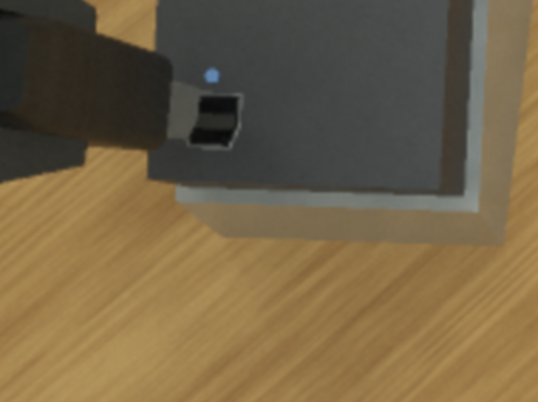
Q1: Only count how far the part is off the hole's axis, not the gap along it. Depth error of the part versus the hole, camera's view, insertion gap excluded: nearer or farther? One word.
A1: farther
